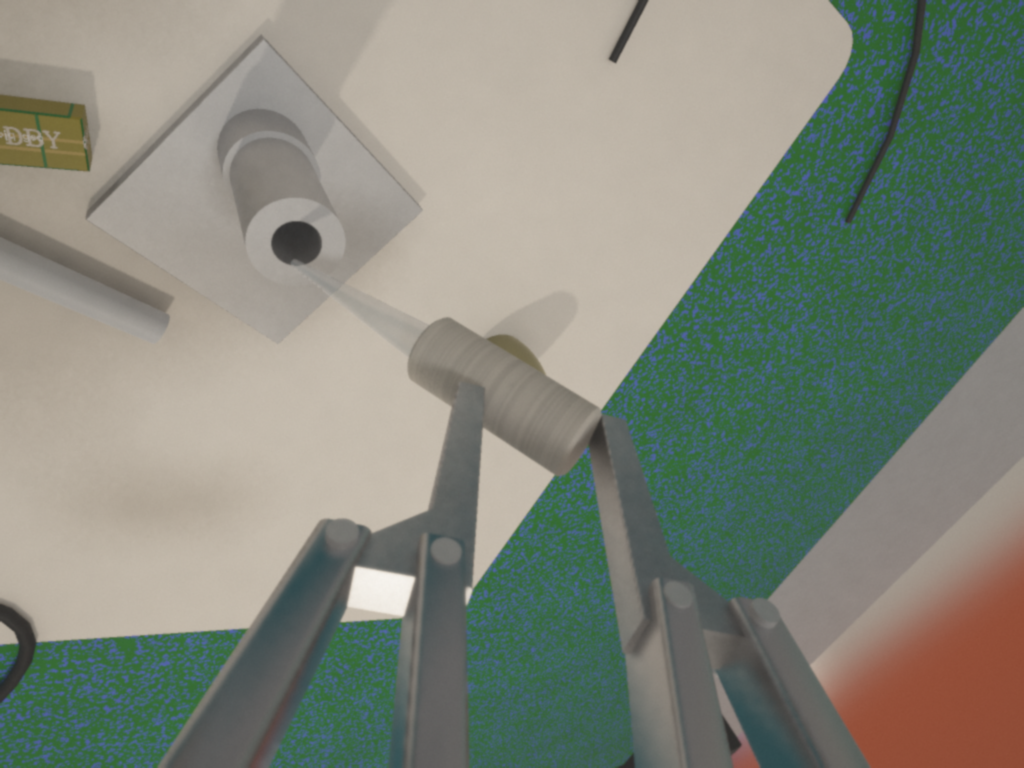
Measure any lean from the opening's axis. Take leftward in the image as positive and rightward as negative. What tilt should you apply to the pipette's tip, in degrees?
-30°

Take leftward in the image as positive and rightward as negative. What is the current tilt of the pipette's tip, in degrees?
30°

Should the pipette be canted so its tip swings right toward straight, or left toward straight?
Right

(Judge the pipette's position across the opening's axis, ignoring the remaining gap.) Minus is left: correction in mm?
2 mm

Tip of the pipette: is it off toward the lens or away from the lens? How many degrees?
Toward the lens, 15°

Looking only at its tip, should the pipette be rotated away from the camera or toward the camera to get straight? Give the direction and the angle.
Away from the camera, 15°

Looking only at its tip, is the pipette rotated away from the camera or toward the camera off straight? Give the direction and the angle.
Toward the camera, 15°
